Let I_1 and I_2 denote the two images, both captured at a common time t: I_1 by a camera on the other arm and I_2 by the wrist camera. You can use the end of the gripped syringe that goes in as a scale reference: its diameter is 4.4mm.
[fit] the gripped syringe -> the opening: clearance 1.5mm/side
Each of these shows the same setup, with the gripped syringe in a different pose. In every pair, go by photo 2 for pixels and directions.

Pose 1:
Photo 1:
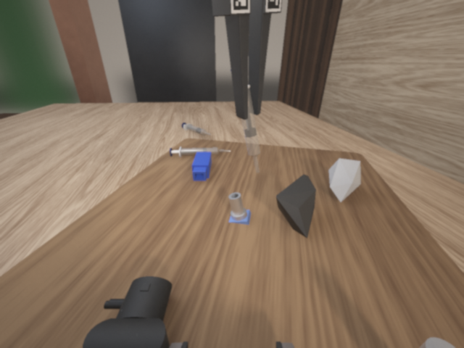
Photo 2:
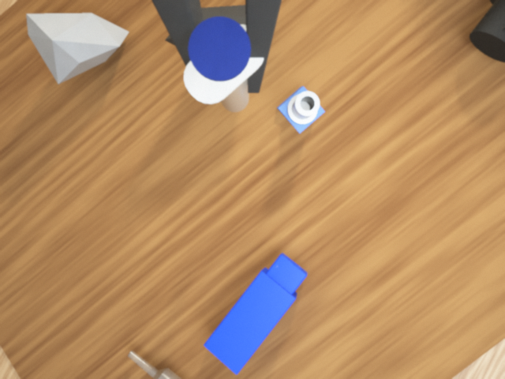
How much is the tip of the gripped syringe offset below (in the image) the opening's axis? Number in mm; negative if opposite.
1.7
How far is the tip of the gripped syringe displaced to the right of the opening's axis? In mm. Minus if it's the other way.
-33.9
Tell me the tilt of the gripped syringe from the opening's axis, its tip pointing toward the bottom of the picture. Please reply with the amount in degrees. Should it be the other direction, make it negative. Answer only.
-1.0
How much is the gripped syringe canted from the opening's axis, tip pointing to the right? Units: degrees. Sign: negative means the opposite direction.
0.1
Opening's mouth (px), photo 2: (307, 103)

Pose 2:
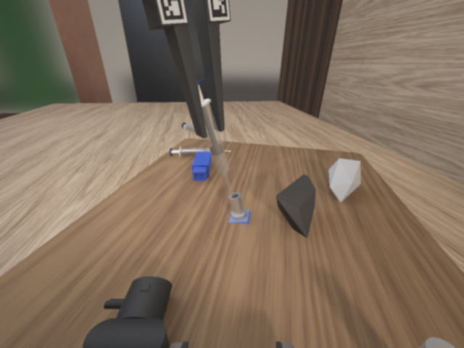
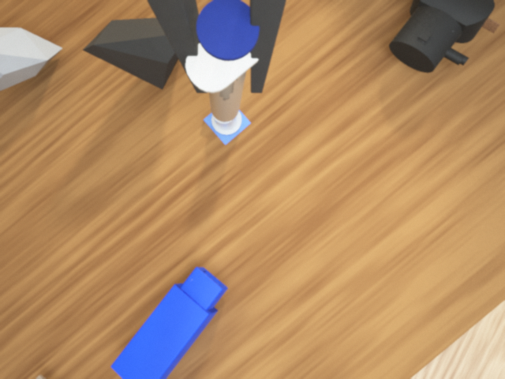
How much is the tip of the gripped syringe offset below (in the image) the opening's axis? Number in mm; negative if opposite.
4.7
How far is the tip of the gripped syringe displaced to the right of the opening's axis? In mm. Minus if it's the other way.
0.7
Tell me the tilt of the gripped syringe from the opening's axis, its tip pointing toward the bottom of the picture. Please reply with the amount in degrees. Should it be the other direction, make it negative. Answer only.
0.0
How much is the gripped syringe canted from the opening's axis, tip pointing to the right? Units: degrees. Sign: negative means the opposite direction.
-4.5
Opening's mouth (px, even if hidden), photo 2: (224, 111)

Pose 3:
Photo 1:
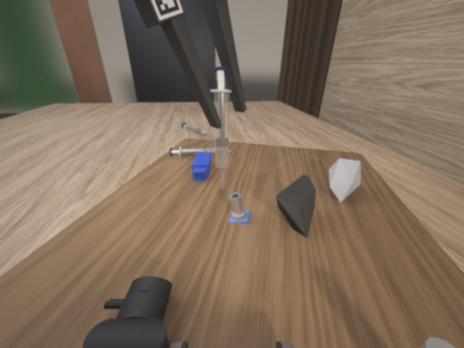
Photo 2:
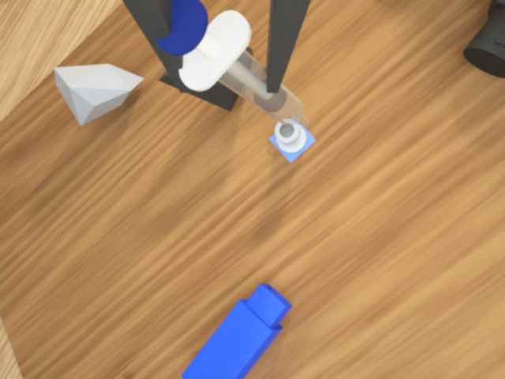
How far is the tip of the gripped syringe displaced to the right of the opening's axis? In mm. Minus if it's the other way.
10.1
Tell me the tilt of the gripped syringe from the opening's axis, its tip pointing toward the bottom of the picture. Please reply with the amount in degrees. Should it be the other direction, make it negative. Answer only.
2.0
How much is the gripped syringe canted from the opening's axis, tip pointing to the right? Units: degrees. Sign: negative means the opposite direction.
13.3
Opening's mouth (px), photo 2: (286, 130)

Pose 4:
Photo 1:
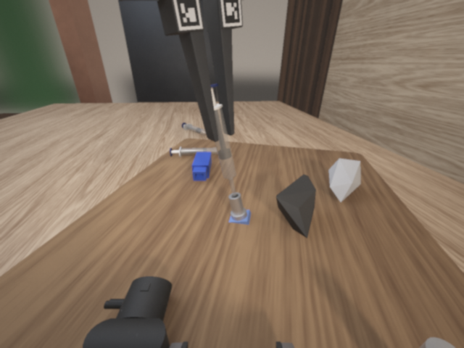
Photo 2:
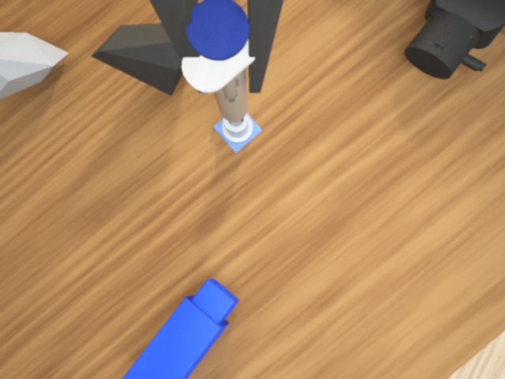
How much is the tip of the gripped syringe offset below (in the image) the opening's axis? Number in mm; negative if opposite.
0.0
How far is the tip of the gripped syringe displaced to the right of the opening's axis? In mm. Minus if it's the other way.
0.0
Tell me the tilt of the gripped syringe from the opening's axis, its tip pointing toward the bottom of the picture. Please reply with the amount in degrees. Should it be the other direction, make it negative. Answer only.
0.0
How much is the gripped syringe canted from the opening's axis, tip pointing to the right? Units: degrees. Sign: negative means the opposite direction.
0.0
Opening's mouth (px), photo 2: (235, 119)

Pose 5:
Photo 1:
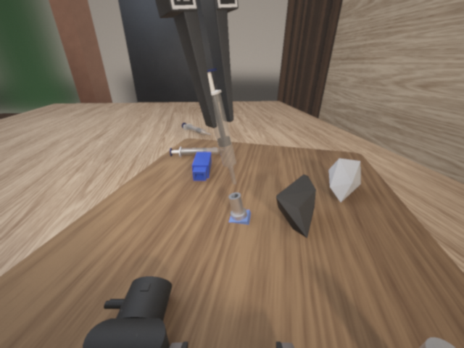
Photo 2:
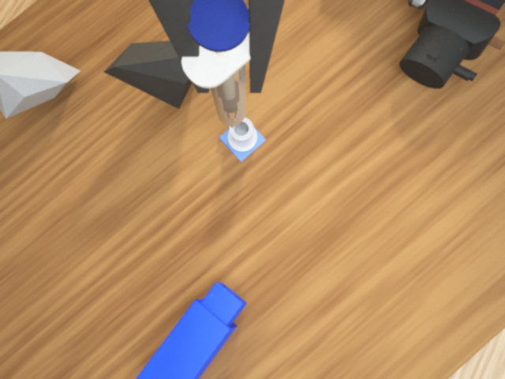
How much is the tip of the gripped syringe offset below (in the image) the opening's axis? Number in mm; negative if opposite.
0.7
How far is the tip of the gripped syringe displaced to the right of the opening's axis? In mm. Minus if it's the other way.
-3.4
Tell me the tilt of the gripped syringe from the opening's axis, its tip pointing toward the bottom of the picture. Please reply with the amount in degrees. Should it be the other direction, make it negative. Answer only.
0.0
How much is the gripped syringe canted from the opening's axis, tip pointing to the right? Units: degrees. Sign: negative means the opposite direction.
-0.8
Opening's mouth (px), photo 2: (241, 128)

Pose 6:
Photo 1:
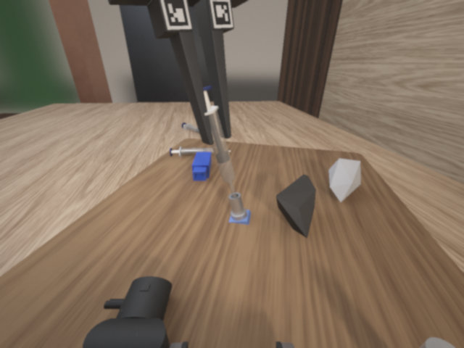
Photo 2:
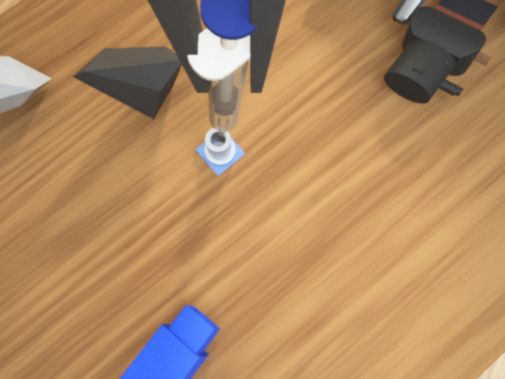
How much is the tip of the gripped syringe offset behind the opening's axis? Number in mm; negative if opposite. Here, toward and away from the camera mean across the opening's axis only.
2.5
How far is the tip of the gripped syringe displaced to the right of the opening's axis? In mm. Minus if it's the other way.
2.5
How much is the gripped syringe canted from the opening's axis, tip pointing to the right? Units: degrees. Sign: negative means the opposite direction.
-3.5
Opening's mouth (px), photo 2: (218, 139)
